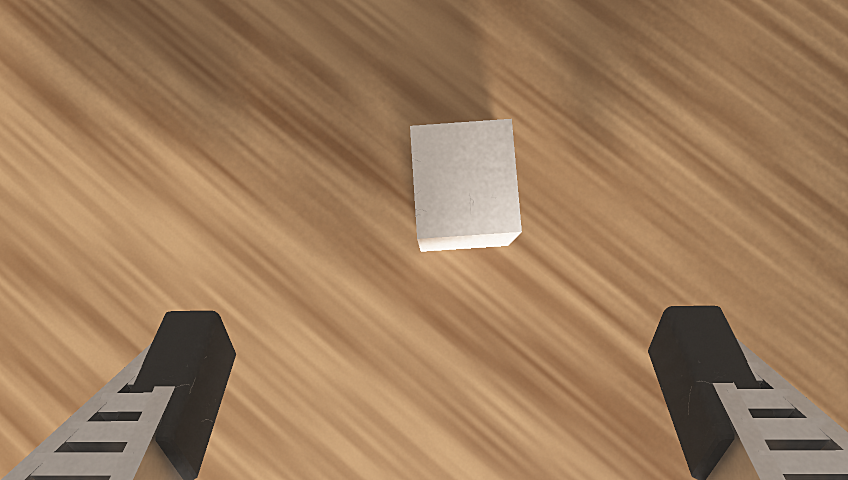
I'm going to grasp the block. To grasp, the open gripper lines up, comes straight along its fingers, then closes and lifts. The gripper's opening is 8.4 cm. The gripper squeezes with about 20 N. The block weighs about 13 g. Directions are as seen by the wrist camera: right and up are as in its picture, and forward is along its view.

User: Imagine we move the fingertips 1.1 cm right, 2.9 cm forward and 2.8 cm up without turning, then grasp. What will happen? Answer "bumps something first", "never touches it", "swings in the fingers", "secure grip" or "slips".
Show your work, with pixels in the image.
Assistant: Open fingertips: [312, 204] and [650, 199]
Their height above the table: 0.9 cm
Way in: clear.
The fingers overlap it by 1.9 cm from their tips.
Width at the pads: 2.2 cm
Once gripped, the pads press on it head-on.
Weight: about 13 g
Center of mass: [462, 190]
The pads can hold that.
Answer: secure grip

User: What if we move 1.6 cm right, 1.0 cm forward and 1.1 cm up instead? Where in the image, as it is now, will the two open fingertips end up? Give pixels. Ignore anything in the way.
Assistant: [320, 276] and [710, 271]

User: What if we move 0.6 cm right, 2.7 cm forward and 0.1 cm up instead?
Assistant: [292, 311] and [635, 308]

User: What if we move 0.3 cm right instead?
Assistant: [243, 335] and [669, 331]
